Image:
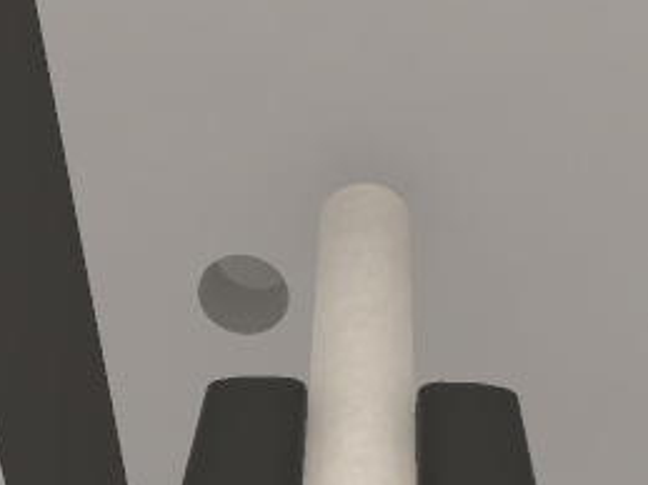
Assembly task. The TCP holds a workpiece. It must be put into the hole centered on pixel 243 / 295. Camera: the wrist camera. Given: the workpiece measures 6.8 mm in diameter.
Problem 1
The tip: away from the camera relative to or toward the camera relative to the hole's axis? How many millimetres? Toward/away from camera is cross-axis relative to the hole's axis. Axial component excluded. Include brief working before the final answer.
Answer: Tip at [364, 220], hole at [243, 295]
Gap along the axis ≈ 3.4 mm
Pushed straight in, it lands at [367, 200]
Its miss has a component of 118.7 px toward the camera
Scale that way ≈ 10.94 px/mm
Offset = 118.7 / 10.94 = 10.9 mm
Final answer: 10.9 mm toward
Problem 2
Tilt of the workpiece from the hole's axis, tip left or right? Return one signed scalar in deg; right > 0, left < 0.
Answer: -5
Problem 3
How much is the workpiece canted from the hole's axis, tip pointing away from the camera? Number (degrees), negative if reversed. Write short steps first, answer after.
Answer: Tip at [364, 220]
20 mm back along its center line: [361, 409]
If it were straight, that would be at [346, 364]
The difference has a component of 43.6 px away from the camera
At about 13.21 px/mm, that's 43.6 / 13.21 = 3.3 mm
Its tail end leans asin(3.3 / 20) = 9° that way, so its tip points toward the camera
Final answer: -9
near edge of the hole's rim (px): [250, 255]
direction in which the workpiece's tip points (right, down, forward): [0.02, -0.68, 0.73]
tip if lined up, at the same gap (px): [237, 316]
